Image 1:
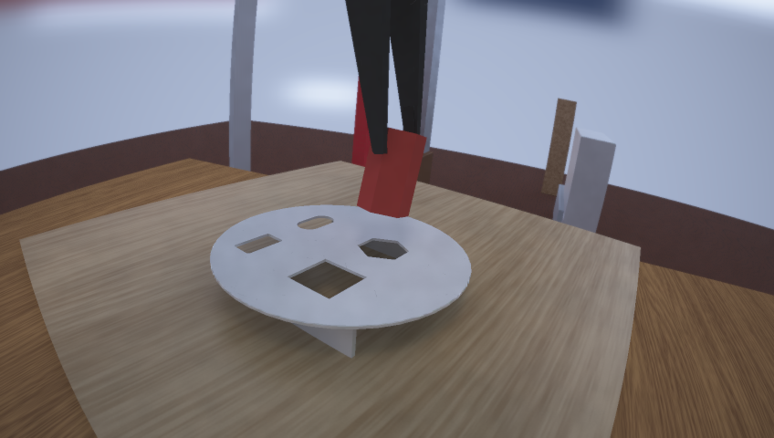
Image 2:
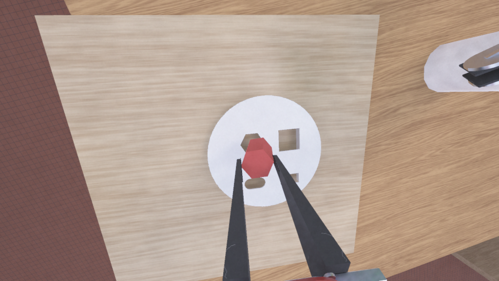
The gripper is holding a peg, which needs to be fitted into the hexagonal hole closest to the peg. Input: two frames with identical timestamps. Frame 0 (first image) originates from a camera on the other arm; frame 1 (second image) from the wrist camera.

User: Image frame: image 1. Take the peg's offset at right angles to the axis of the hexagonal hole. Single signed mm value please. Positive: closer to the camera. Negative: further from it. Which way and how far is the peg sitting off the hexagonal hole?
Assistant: 3.2

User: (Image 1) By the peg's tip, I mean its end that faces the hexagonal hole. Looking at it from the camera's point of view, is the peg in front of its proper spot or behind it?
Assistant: front

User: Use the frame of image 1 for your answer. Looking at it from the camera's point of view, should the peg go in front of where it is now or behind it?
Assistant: behind

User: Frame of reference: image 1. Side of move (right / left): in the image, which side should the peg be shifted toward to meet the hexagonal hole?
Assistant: Right

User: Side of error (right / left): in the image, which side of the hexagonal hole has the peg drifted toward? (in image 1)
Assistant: Left

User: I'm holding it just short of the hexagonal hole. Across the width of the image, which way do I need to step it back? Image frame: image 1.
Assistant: To the right.

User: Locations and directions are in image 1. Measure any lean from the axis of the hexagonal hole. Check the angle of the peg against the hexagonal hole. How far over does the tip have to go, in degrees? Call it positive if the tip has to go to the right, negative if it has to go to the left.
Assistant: +7.3°

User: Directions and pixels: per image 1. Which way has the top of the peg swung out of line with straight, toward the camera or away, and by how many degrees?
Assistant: Away from the camera, 10.5°
